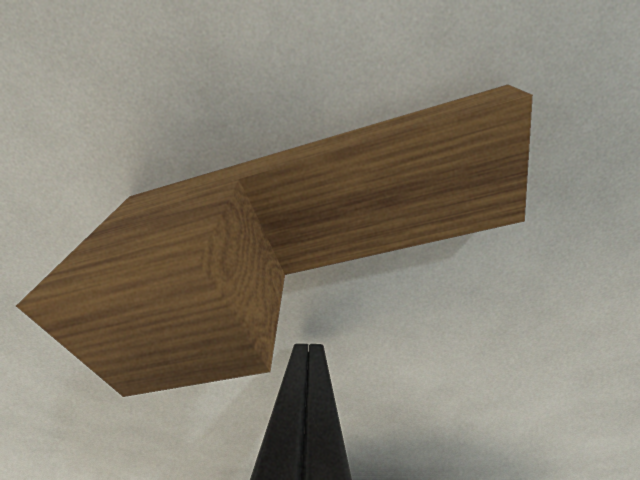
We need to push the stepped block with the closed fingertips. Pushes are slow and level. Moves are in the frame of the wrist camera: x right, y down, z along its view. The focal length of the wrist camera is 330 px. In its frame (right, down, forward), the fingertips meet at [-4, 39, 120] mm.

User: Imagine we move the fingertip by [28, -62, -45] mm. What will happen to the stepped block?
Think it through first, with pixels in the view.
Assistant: The push goes from [308, 348] to [424, 139].
In the view, it goes mostly up.
The center of mass is at [253, 245]. Projected to the push's height, it's at [260, 222].
The push's line passes right of the center of mass.
Pushing up, right of the center of mass, turns it counterclockwise.
Answer: It slides, and turns counterclockwise by about 30° (seen from above).
